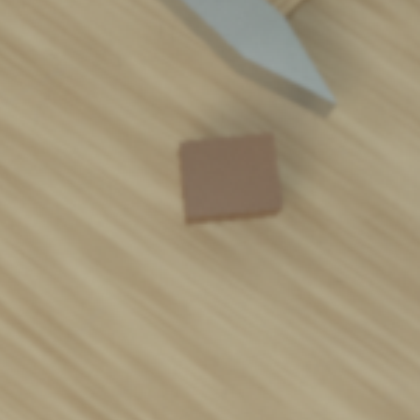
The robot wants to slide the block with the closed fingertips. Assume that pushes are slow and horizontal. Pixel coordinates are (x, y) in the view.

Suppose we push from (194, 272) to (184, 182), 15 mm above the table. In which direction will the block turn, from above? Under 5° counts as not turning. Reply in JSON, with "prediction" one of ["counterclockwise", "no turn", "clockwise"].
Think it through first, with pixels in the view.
In the view, it goes mostly up.
The center of mass is at (228, 180).
The push's line passes left of the center of mass.
Pushing up, left of the center of mass, turns it clockwise.
Answer: {"prediction": "clockwise"}
